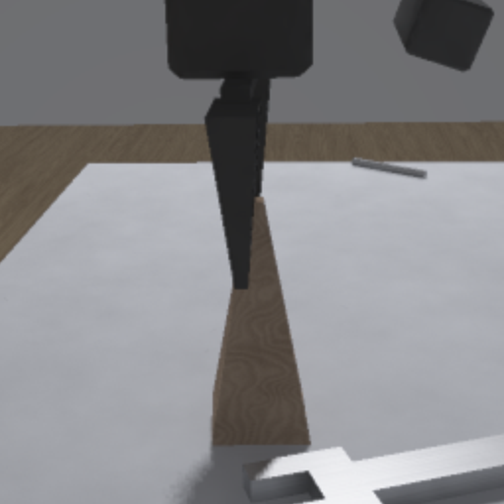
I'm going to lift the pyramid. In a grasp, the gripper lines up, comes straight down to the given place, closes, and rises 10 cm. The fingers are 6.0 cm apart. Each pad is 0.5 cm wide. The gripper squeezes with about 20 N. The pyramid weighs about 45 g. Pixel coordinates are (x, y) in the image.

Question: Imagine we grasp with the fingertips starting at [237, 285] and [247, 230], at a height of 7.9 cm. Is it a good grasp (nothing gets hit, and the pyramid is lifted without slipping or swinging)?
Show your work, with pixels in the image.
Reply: Way in: clear.
The fingers overlap it by 2.5 cm from their tips.
Width at the pads: 1.4 cm
Once gripped, the pads press on it about 10° from head-on.
Weight: about 45 g
Center of mass: [258, 358], 0.5 cm horizontally from the middle of where it's gripped
The pads can hold that.
Answer: Yes.
